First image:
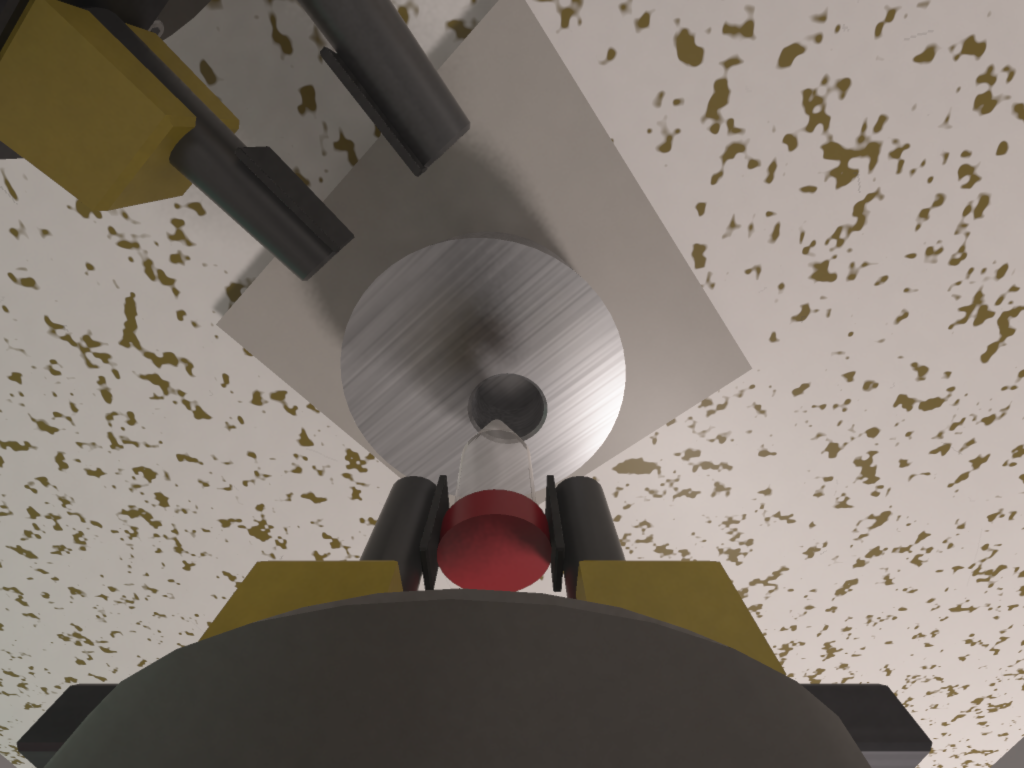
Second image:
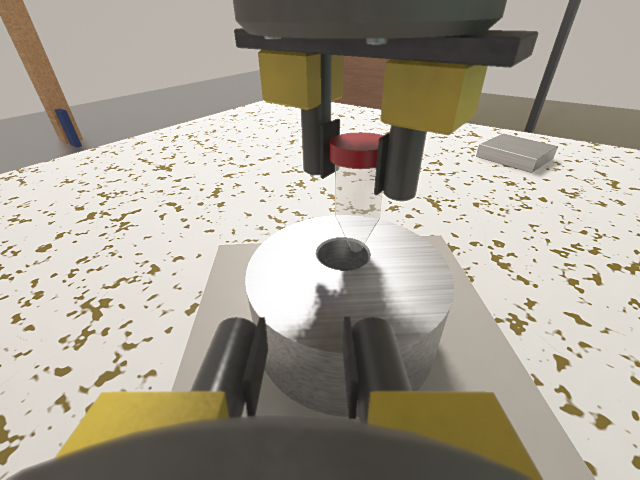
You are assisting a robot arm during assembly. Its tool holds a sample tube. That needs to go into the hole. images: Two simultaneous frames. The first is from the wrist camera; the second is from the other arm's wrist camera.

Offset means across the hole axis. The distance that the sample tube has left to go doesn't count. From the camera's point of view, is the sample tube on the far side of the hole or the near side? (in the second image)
The far side

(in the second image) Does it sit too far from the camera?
Yes.

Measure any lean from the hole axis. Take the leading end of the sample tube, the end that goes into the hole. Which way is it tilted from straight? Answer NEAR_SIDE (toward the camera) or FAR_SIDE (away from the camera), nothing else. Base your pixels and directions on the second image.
NEAR_SIDE

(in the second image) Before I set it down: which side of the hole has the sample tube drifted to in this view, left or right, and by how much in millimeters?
Right, 5.9 millimeters

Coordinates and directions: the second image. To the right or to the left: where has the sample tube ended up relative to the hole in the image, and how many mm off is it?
To the right, 5.9 mm

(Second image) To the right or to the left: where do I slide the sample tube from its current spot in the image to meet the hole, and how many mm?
To the left, 5.9 mm
